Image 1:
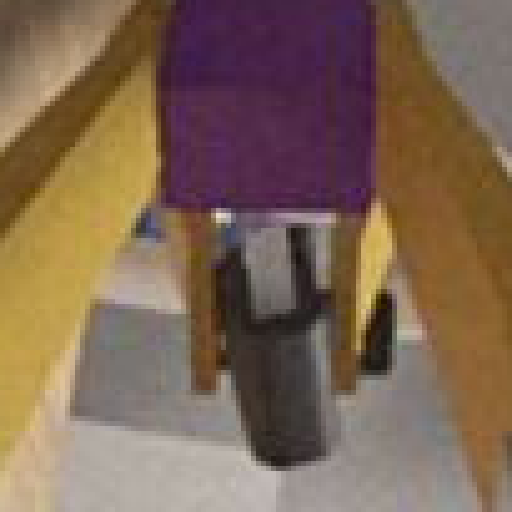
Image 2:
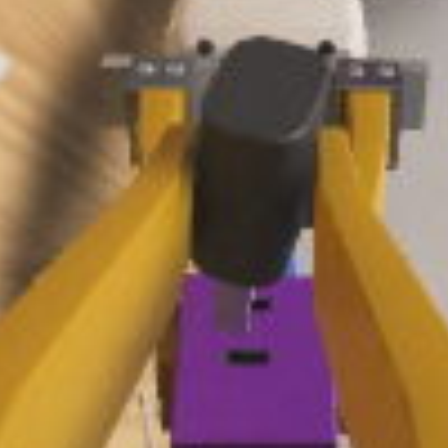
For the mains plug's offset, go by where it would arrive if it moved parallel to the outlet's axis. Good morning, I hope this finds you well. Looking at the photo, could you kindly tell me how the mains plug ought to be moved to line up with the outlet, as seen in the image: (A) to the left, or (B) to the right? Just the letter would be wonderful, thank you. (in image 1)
B

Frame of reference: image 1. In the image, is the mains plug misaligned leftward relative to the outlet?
Yes

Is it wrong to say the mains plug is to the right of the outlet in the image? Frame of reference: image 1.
Yes

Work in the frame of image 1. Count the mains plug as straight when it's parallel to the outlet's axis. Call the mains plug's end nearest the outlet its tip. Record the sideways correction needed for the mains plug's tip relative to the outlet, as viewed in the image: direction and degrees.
Right, 5.5°
